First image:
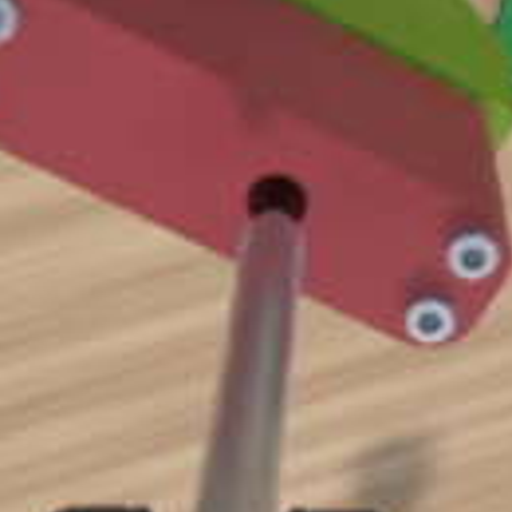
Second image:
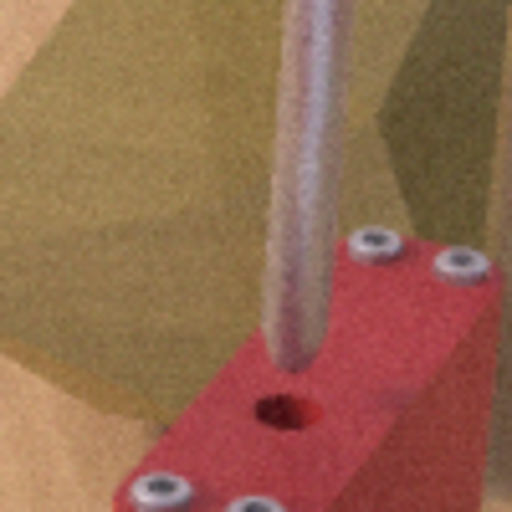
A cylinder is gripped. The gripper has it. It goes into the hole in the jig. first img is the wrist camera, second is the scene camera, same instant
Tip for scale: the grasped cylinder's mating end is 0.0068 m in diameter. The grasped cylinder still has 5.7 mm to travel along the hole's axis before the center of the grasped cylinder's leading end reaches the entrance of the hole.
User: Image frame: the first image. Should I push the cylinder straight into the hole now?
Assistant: Yes. It's lined up and straight, so slide it straight in.
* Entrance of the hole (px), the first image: (276, 202)
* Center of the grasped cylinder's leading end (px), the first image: (274, 225)
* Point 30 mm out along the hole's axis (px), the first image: (256, 345)
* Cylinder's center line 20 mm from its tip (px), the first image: (261, 321)
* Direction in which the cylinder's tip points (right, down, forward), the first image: [0.02, -0.43, 0.90]
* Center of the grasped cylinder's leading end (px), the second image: (292, 363)
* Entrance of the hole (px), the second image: (287, 412)
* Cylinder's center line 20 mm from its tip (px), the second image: (306, 184)
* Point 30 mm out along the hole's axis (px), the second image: (309, 143)
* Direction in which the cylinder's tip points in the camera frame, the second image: [-0.10, 0.89, 0.45]
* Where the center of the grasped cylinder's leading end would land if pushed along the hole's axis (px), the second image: (288, 412)
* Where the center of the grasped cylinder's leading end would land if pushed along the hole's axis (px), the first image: (278, 202)
